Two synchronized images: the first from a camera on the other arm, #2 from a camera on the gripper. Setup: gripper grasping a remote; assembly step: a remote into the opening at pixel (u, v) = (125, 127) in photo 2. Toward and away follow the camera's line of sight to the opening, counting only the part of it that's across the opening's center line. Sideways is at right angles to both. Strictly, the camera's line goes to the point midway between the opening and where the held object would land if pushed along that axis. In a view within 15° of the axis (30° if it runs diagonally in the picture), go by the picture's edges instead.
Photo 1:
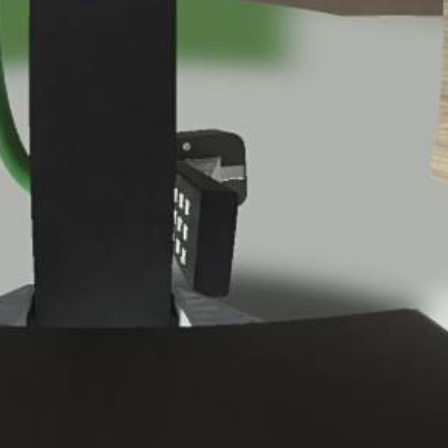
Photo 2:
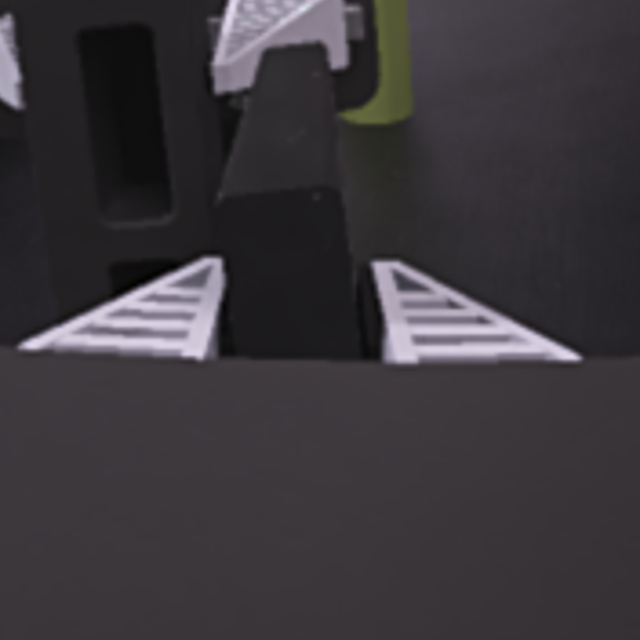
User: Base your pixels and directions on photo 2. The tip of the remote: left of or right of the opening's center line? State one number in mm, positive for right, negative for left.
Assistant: +34
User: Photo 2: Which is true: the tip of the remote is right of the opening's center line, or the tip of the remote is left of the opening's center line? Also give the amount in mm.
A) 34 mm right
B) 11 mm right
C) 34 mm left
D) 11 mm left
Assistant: A
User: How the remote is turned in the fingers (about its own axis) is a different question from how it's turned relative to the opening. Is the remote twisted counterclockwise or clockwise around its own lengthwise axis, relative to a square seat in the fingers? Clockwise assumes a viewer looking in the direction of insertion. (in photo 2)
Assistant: Counterclockwise
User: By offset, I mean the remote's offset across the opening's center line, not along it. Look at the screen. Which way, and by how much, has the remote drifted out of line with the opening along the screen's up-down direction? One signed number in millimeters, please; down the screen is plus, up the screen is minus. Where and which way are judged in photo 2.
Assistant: +2 mm
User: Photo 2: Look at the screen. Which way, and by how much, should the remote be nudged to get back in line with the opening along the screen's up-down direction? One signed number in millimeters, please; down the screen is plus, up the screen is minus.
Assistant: -2 mm
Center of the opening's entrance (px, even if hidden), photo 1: [110, 261]
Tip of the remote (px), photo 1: [215, 245]
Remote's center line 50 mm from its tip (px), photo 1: [186, 212]
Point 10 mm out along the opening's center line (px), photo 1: [110, 251]
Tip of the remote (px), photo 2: [304, 138]
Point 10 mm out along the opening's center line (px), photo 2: [115, 140]
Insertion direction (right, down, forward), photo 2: [0.02, -0.17, 0.98]
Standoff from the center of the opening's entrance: 0 mm
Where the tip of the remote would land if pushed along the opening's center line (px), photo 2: [304, 137]
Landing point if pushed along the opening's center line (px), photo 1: [215, 246]
